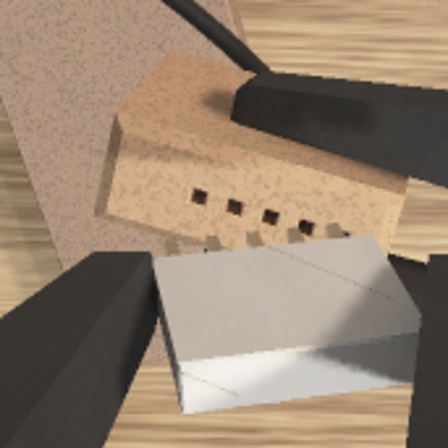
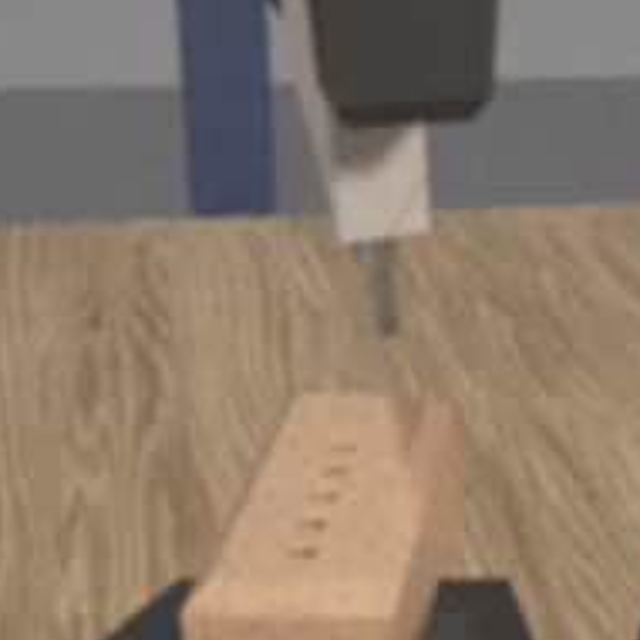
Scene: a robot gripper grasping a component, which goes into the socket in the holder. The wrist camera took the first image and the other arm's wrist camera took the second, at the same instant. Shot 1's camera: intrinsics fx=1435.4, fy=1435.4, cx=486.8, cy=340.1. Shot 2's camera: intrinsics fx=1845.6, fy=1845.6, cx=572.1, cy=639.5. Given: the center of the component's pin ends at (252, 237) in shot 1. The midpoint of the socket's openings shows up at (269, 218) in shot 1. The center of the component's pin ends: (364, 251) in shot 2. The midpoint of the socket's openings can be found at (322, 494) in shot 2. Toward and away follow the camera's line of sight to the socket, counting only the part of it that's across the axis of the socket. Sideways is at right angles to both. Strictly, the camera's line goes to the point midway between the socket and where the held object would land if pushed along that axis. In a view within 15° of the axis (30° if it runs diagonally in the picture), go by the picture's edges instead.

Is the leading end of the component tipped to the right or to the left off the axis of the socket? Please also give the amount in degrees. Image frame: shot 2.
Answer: 2° right
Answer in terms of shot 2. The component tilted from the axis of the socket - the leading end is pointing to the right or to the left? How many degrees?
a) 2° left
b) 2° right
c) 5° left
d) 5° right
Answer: b
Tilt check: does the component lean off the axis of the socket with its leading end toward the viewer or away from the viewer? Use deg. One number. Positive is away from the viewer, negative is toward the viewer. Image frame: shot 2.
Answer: 18
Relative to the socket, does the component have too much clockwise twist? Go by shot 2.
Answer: No.
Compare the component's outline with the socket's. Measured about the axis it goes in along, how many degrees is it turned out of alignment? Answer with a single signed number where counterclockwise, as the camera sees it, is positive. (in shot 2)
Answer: +17 degrees
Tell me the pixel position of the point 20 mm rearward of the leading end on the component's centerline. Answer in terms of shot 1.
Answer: (280, 305)
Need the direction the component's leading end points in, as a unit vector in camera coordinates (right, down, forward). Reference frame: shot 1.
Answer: [-0.30, -0.45, 0.84]
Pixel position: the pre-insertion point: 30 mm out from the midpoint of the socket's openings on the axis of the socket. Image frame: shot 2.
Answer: (291, 122)
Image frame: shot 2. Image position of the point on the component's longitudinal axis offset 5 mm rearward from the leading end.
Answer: (359, 195)
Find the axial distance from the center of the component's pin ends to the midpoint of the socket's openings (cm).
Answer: 2.01
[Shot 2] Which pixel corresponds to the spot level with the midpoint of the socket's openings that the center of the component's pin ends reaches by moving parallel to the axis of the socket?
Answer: (380, 492)
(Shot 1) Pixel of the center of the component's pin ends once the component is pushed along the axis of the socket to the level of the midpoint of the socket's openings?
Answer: (273, 186)
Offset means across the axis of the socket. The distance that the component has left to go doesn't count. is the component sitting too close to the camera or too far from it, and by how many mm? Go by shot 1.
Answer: too close to the camera, 4.5 mm
